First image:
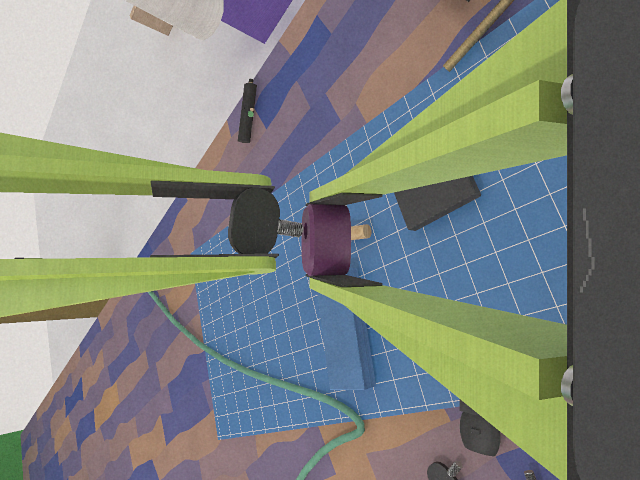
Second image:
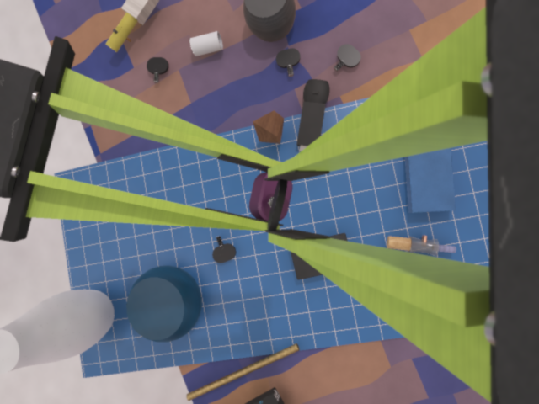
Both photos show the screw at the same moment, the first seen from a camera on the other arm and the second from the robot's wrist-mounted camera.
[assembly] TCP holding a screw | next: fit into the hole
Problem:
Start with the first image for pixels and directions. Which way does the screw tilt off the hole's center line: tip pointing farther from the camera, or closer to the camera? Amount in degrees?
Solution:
Farther, 17°

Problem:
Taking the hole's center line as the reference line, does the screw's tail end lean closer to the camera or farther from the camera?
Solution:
Closer

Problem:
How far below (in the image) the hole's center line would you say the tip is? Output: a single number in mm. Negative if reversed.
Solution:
-0.2

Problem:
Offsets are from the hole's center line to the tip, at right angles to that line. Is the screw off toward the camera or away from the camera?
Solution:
toward the camera
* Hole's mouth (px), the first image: [305, 230]
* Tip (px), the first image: [299, 230]
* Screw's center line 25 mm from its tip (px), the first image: [239, 220]
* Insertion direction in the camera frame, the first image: [0.97, 0.00, 0.24]
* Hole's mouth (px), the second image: [274, 202]
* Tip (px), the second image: [273, 202]
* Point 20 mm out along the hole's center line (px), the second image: [290, 203]
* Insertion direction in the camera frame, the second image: [-0.39, -0.01, 0.92]
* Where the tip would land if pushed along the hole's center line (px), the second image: [271, 202]
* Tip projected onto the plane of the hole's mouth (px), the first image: [306, 230]
